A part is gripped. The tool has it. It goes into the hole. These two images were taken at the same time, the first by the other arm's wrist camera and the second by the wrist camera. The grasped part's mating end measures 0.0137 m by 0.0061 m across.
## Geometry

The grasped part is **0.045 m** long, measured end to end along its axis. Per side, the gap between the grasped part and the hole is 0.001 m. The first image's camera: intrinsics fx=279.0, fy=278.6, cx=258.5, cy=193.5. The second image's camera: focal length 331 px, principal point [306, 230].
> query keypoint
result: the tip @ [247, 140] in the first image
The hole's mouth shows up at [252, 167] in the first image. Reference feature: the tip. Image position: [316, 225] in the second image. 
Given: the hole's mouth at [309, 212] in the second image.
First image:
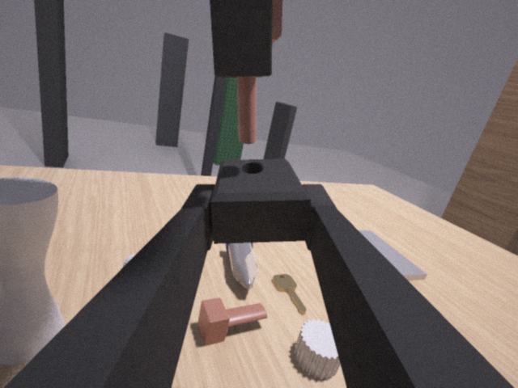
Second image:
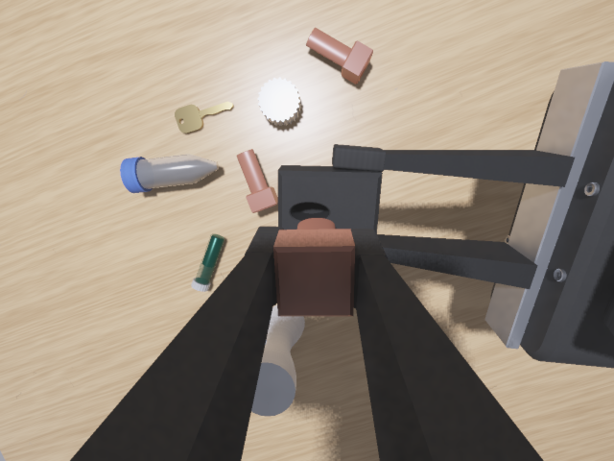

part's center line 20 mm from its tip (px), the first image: [246, 79]
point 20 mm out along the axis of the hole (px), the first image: [251, 112]
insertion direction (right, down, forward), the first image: [0.00, 0.93, 0.38]
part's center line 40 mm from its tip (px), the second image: [315, 275]
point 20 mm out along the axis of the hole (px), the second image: [308, 229]
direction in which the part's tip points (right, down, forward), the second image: [0.03, -0.33, 0.94]
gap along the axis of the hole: 10.8 mm
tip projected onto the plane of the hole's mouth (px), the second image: [316, 216]
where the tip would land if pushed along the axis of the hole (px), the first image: [247, 169]

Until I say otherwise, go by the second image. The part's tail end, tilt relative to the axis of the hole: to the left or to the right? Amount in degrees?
0°

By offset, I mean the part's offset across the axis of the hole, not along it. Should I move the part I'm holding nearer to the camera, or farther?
I should move it nearer.

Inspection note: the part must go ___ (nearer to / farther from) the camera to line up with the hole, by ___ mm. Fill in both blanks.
Nearer to, 1.6 mm

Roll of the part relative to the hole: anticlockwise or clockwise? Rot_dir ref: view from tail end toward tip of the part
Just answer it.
anticlockwise

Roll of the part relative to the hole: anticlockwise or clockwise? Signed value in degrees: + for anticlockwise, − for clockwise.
3

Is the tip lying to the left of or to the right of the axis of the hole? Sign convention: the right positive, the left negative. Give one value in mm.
2.8

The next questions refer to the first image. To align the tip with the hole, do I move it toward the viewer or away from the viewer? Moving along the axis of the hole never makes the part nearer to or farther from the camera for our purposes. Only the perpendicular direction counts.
away
